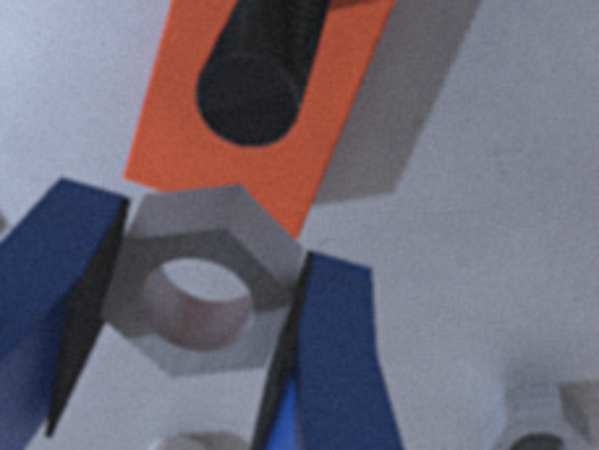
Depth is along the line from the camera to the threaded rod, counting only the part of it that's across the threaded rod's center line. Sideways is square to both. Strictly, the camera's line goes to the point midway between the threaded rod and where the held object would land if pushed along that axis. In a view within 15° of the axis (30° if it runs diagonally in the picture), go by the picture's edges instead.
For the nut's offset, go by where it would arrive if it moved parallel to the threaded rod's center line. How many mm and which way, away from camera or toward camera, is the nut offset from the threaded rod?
26.4 mm away from the camera.
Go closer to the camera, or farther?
Closer.
